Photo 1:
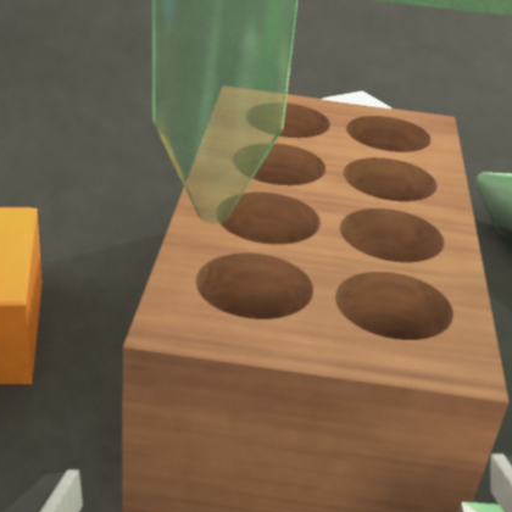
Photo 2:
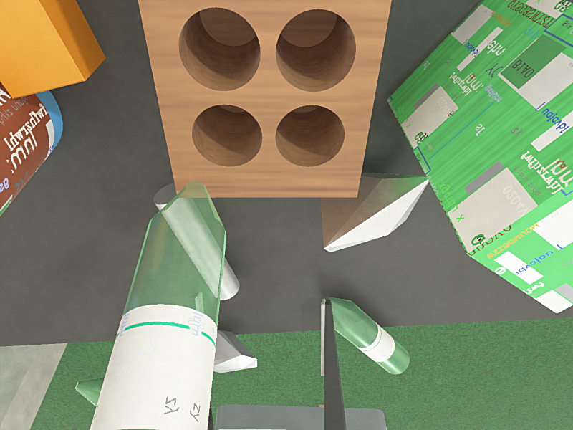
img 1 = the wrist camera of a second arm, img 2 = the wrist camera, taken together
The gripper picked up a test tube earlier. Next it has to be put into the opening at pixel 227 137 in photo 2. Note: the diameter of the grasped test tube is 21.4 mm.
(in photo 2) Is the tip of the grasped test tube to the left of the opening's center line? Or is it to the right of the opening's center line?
left

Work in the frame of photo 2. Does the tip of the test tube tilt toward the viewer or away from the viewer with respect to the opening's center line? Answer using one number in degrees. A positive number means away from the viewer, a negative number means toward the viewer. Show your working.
If it were straight, the test tube would be seen about 38° from end-on
It's seen about 44° from end-on
Its rear end leans 44 - 38 = 6° away from the viewer, so its tip points toward the viewer
Answer: -6

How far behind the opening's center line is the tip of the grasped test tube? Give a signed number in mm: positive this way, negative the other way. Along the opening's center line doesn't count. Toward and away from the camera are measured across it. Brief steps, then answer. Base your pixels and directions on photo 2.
Photo 2: tip at (196, 187), opening at (227, 137)
Photo 1: tip at (213, 215), opening at (254, 284)
Let g be the gap along the axis, d the offset away from photo 2's camera, and s the offset to the right in photo 2
s ≈ -6.3 mm
In photo 2 it looks 16.8 mm out along the axis: 0.5 g + 0.86 d + 0.04 s = 16.8
In photo 1 it looks 11.5 mm out along the axis: 0.84 g - 0.52 d - 0.17 s = 11.5
Solving: g = 18.2 mm, d = 9.3 mm
Answer: 9.3

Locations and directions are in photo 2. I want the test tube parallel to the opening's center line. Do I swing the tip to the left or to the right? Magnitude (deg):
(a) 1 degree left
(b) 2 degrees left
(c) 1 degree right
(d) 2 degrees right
d
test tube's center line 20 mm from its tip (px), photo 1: (218, 114)
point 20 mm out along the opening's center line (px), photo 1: (265, 194)
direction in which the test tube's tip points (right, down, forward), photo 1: [-0.08, 0.71, 0.70]
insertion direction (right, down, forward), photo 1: [-0.10, 0.79, 0.61]
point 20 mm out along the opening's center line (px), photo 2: (221, 171)
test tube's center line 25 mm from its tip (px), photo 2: (184, 250)
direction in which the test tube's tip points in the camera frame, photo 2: [-0.03, -0.73, 0.68]
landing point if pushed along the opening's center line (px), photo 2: (204, 155)
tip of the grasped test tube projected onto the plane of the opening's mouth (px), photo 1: (206, 298)

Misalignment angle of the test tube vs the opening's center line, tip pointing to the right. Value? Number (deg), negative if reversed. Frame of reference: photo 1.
1
